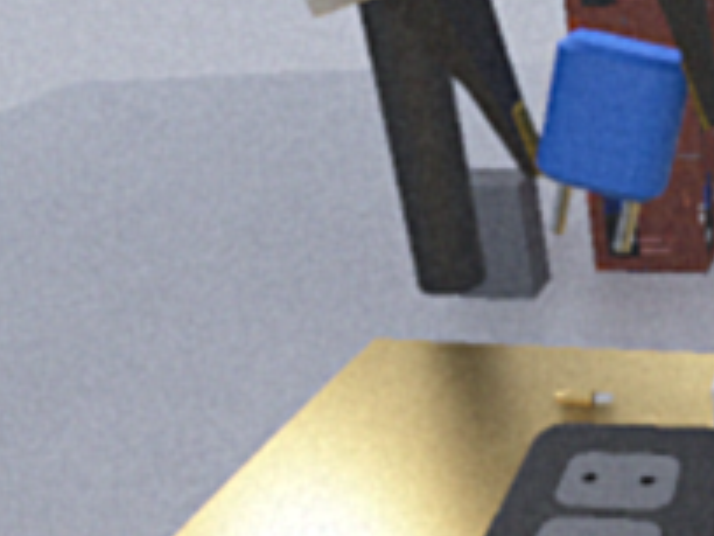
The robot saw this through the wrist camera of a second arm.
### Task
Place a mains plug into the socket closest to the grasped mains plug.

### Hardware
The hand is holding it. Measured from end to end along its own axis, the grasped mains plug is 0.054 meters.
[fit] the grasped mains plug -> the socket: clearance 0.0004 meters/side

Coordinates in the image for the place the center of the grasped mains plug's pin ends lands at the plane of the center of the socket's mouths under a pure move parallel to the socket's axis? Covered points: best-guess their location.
[617, 482]
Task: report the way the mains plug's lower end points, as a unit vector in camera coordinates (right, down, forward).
[-0.19, 0.88, 0.44]
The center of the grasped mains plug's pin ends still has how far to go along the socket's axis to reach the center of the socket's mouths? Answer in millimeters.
81.9 mm
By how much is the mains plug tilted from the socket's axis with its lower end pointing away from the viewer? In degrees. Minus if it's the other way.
-2
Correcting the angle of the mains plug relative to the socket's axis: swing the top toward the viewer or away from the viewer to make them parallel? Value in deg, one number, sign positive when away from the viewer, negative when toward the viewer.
-2
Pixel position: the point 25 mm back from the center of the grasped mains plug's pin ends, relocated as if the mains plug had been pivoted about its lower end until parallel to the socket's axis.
[578, 155]
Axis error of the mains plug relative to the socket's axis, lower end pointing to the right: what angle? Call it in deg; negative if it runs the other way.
-17
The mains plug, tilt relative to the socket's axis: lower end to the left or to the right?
Left
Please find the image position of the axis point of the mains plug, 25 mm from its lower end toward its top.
[606, 154]
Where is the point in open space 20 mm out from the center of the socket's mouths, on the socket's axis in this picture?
[612, 425]
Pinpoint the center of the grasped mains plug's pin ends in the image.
[588, 241]
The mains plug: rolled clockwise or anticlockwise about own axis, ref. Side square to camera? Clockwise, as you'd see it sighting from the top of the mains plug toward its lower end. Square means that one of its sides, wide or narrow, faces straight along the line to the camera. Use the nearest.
Clockwise
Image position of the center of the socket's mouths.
[618, 479]
